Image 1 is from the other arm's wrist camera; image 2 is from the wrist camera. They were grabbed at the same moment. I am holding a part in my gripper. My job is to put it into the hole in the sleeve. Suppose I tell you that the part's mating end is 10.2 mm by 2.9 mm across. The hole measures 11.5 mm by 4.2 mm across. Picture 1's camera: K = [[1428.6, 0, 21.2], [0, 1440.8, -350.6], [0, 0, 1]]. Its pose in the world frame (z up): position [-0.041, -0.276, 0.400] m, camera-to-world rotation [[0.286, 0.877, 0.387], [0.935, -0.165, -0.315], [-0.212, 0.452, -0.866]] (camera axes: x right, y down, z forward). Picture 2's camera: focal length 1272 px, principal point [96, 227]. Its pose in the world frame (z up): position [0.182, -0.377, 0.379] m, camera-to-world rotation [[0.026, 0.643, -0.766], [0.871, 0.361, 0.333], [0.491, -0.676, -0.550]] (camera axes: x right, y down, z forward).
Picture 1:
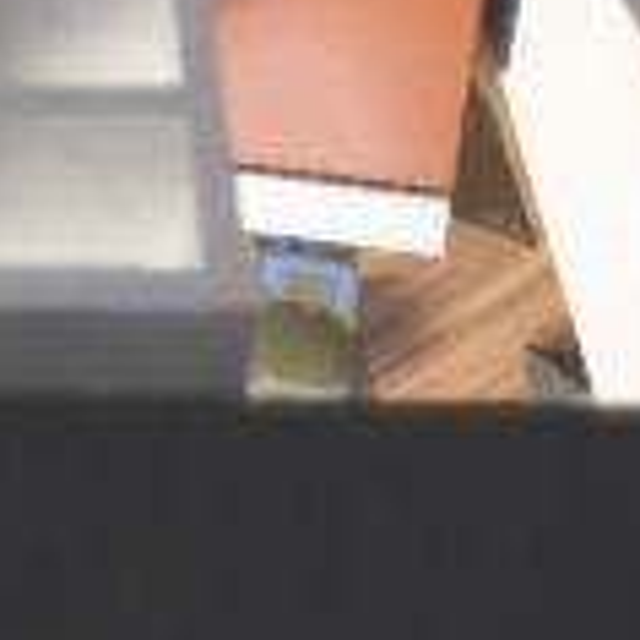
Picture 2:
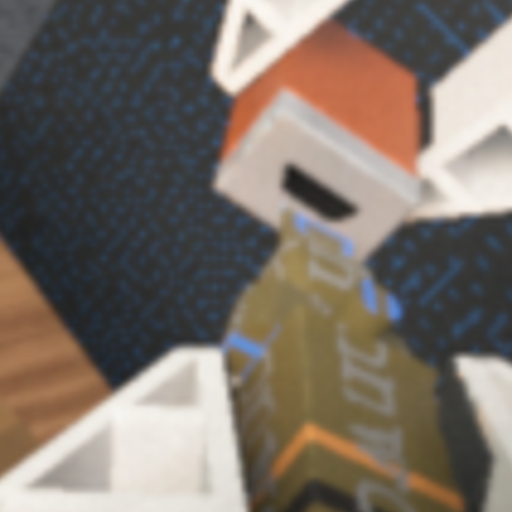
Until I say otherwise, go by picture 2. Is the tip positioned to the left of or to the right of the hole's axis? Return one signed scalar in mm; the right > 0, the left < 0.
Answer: -0.1

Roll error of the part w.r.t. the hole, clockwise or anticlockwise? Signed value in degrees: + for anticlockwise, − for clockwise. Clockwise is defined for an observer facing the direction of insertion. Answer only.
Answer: 5

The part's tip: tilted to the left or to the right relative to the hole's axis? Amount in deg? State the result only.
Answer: 6 degrees left

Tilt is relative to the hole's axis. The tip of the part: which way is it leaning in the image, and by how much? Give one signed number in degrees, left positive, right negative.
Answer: 6°

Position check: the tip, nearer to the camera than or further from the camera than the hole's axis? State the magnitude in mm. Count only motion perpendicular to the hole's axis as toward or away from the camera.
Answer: 0.2 mm further
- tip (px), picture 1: [301, 245]
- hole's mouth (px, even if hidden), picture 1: [307, 176]
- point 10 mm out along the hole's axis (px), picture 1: [299, 259]
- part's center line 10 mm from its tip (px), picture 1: [303, 328]
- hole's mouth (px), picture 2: [315, 196]
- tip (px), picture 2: [311, 231]
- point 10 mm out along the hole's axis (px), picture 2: [311, 235]
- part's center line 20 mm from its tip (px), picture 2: [320, 324]
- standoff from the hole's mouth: 8.5 mm
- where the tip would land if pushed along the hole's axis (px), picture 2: [315, 197]
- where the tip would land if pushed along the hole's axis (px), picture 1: [308, 174]

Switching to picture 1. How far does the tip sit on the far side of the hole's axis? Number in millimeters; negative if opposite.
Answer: 0.2

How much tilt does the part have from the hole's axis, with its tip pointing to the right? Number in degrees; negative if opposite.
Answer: -5
